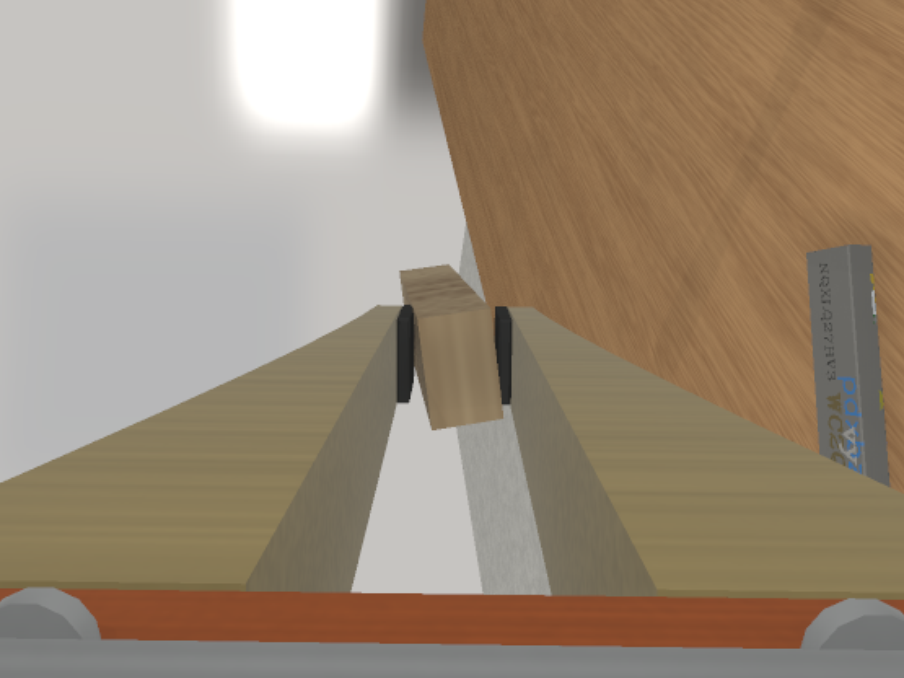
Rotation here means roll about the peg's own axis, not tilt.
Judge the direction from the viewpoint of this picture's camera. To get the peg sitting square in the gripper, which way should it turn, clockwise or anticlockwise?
clockwise
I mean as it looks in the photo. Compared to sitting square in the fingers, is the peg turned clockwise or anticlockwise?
anticlockwise
